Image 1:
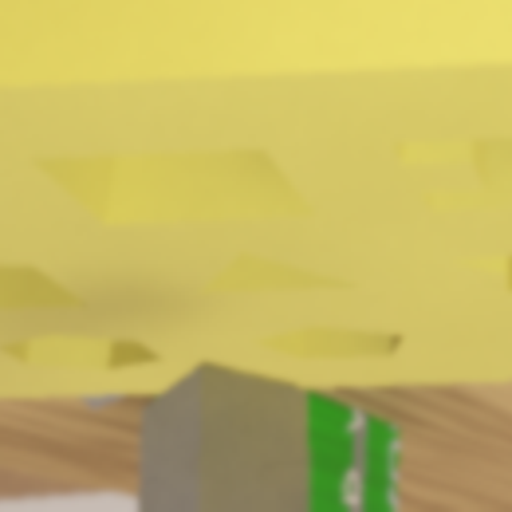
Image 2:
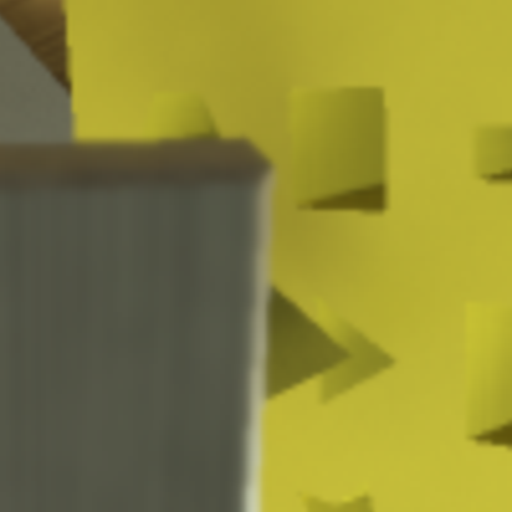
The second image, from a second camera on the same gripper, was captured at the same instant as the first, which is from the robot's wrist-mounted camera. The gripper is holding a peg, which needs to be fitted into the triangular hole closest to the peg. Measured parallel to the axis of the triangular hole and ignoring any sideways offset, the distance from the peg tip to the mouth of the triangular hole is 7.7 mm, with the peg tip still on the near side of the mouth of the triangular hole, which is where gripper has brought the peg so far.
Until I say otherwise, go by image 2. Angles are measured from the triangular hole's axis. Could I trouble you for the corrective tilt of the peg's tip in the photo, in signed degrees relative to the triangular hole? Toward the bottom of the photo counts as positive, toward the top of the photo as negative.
+6°
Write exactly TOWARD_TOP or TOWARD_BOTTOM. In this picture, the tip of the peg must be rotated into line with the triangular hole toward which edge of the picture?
TOWARD_BOTTOM
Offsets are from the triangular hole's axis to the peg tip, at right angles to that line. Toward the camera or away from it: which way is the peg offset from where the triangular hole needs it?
Toward
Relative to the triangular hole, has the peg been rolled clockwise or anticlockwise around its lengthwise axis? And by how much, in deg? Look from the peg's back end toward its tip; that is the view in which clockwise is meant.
6° clockwise
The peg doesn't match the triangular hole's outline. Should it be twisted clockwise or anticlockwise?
anticlockwise
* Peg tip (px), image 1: (217, 381)
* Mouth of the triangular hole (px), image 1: (267, 278)
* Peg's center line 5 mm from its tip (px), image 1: (216, 451)
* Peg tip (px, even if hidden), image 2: (302, 341)
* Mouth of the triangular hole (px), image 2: (343, 355)
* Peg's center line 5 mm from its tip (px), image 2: (274, 355)
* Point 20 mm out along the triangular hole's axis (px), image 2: (228, 392)
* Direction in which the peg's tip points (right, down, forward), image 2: [0.75, -0.37, 0.55]
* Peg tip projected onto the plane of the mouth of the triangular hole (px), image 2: (345, 328)
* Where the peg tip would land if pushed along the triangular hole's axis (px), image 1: (227, 278)
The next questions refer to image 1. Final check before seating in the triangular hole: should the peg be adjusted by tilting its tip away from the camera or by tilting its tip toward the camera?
It should be adjusted by tilting its tip 3° toward the camera.
